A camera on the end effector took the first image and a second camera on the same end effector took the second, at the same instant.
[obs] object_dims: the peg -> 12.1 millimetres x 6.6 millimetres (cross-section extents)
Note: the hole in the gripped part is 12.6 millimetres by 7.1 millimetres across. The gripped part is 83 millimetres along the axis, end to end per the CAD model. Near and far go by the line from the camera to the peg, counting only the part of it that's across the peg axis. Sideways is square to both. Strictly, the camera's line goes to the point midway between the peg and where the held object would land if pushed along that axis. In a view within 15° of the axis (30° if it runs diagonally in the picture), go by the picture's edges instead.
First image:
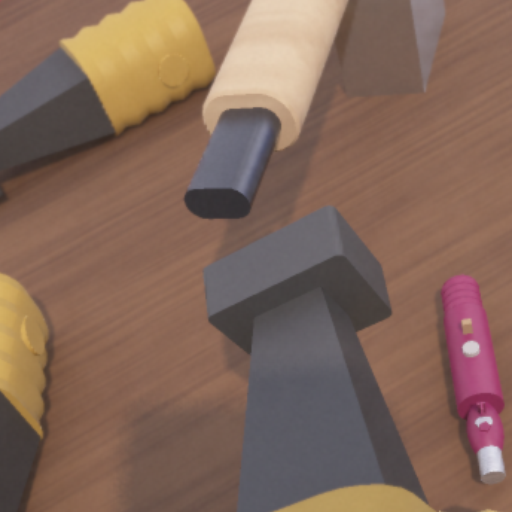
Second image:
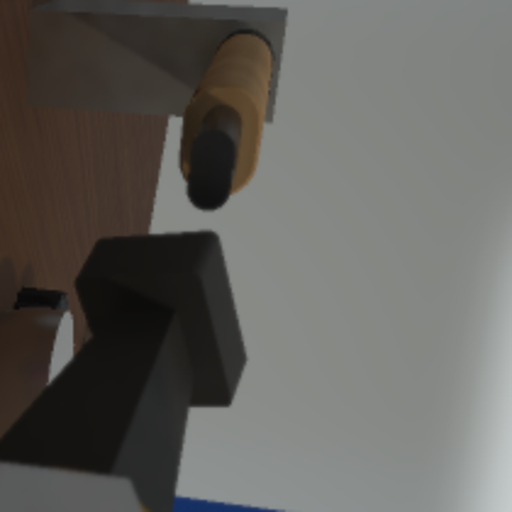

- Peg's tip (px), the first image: x=217, y=203
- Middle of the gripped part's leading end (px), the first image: x=294, y=268
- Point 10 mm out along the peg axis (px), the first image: x=200, y=245
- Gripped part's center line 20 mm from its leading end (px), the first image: x=311, y=370
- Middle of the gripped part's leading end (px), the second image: x=173, y=301
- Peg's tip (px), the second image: x=210, y=171
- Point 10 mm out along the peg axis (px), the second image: x=205, y=186
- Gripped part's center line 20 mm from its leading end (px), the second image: x=132, y=392
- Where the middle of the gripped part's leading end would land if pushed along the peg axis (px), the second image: x=181, y=275
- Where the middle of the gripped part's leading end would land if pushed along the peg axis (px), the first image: x=311, y=214
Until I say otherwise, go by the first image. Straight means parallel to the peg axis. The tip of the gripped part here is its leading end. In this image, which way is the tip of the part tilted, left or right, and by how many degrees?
Left, 21 degrees
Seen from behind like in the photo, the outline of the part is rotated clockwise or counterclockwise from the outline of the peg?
counterclockwise
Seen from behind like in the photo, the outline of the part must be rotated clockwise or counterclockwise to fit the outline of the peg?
clockwise
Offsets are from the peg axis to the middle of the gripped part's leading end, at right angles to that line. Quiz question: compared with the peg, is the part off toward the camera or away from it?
Toward it
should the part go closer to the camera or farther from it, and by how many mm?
farther from the camera, 6.6 mm
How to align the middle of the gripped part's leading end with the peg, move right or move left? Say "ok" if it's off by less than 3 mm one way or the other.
Left
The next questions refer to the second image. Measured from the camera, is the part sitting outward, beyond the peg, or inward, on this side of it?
Outward
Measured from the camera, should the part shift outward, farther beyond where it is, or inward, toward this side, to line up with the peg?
Inward
